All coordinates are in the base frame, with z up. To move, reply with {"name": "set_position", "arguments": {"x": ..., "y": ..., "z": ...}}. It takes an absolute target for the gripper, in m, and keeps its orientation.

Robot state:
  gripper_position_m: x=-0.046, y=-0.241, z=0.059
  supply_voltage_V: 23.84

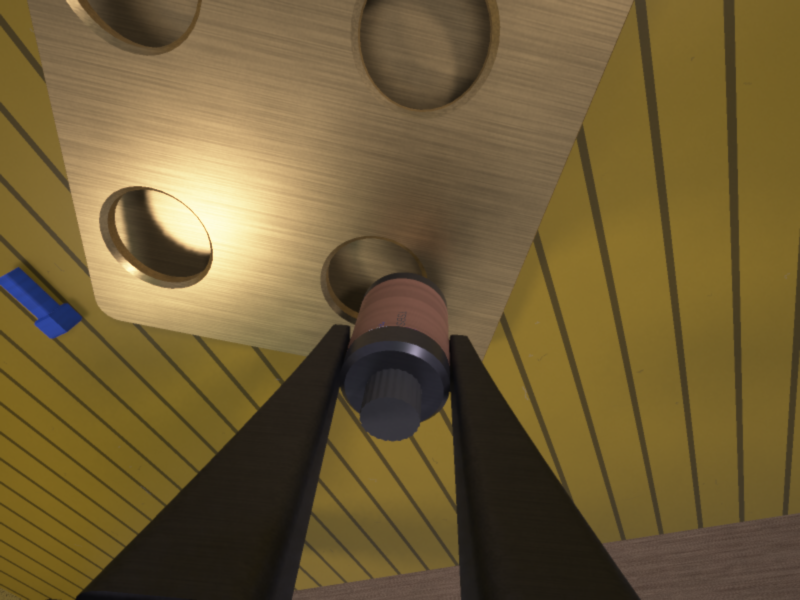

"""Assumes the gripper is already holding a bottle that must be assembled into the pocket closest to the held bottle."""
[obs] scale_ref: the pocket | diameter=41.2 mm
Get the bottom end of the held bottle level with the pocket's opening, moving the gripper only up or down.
{"name": "set_position", "arguments": {"x": -0.046, "y": -0.241, "z": 0.051}}
